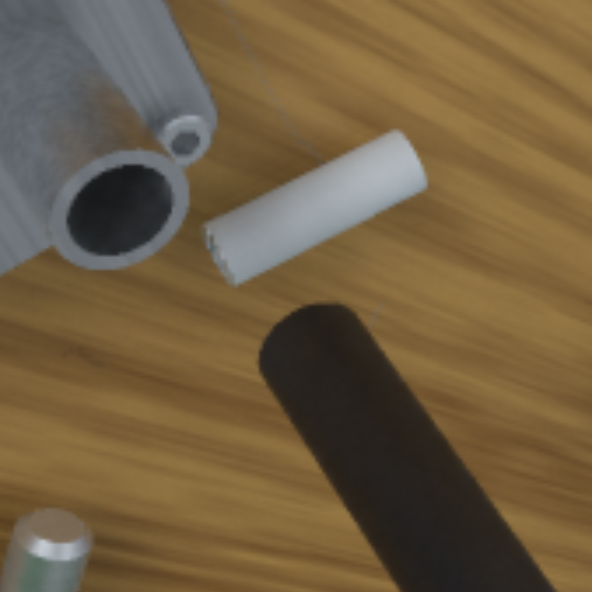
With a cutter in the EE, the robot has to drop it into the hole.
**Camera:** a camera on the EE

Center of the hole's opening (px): (121, 210)
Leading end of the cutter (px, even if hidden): (307, 341)
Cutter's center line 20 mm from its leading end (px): (401, 480)
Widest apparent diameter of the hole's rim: 112 px
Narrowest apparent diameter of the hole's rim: 83 px
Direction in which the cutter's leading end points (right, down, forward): [-0.53, -0.56, 0.64]
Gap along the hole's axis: 24.9 mm
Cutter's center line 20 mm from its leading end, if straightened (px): (412, 482)
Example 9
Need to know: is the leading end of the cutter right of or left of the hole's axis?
Right
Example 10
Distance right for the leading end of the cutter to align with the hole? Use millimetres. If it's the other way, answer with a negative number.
-6.6
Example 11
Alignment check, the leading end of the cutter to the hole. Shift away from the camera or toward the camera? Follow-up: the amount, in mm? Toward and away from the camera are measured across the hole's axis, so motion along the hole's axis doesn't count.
Toward, 3.2 mm
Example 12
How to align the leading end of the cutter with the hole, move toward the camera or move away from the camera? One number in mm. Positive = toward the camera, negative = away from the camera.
+3.2
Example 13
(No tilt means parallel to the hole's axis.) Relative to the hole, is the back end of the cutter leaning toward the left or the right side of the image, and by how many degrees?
Toward the left side, 2 degrees
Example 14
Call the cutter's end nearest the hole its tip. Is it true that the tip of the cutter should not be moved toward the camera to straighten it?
No
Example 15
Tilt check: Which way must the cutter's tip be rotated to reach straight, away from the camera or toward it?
The tip must be rotated 3° toward the camera.
